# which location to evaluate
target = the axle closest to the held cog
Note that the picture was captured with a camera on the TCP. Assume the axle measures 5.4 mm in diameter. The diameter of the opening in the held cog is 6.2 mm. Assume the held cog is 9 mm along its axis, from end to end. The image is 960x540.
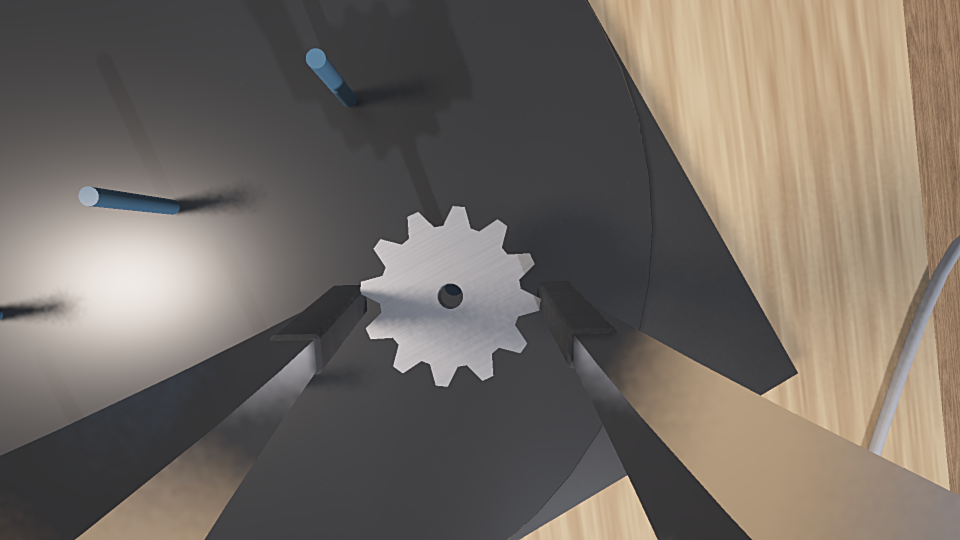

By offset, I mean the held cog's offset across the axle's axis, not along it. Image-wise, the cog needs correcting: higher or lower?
Higher
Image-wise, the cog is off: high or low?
Low
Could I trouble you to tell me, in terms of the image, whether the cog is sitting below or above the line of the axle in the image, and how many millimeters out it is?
Below, 1 mm
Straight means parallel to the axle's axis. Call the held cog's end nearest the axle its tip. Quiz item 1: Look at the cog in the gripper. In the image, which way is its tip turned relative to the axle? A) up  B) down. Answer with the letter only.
B
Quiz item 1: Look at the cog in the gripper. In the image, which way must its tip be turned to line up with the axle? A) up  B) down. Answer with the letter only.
A
